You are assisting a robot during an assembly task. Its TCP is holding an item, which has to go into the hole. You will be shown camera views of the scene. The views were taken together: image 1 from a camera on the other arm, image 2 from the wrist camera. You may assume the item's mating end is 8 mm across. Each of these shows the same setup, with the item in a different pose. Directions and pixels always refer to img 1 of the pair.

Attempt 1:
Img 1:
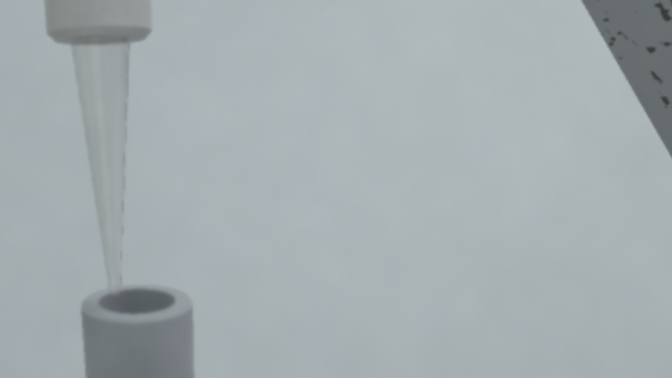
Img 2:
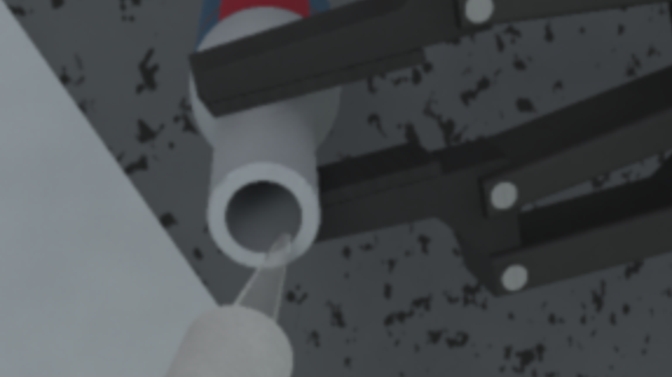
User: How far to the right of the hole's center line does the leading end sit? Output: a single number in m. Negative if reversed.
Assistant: -0.0031
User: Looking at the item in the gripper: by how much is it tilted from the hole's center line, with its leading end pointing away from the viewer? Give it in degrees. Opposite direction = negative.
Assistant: -11.0
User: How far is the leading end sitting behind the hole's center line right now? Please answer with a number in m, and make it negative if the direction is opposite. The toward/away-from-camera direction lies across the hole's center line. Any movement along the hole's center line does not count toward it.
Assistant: -0.0024
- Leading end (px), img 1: (115, 294)
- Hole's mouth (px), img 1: (136, 301)
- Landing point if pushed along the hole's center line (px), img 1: (115, 307)

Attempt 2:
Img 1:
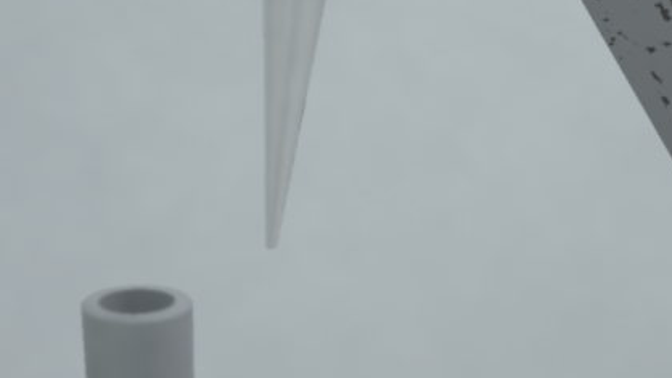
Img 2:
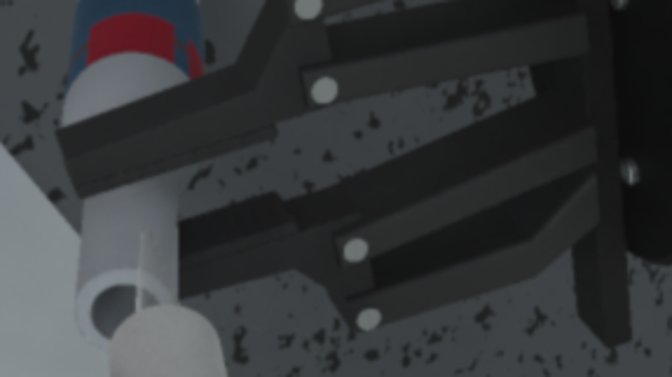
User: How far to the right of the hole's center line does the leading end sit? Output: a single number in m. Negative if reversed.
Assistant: 0.0188
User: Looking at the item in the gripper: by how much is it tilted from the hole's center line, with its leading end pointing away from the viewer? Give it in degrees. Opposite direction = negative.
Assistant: 5.6
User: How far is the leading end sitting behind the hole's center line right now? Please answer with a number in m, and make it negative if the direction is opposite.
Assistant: -0.0083
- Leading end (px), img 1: (271, 246)
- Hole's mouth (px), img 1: (136, 301)
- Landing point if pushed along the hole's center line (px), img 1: (269, 319)

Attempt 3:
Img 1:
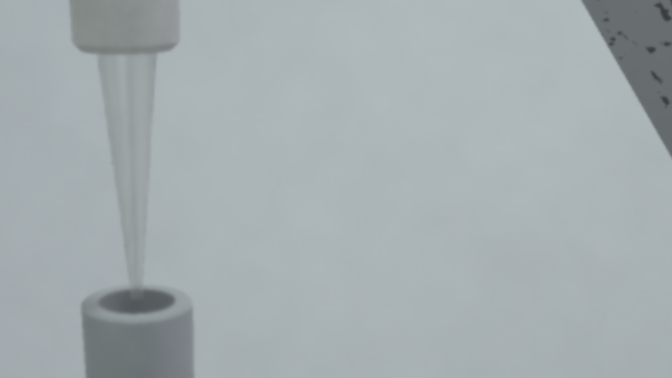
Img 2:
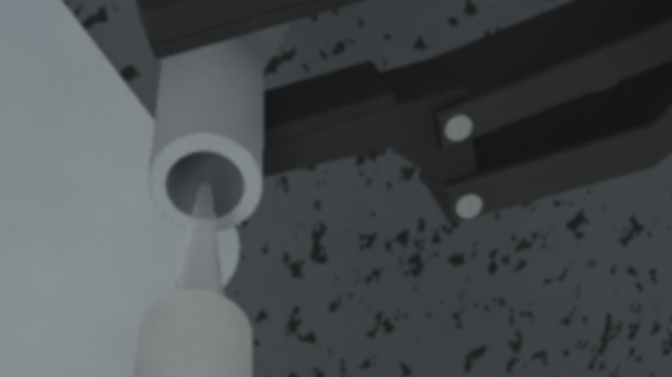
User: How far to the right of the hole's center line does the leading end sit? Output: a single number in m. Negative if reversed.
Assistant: 0.0000
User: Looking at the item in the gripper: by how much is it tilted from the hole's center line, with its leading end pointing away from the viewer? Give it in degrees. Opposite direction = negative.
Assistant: 0.0
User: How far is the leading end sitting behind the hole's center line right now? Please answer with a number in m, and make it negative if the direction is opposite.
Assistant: 0.0000
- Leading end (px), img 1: (136, 297)
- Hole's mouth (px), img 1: (136, 301)
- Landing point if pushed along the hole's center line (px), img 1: (136, 301)
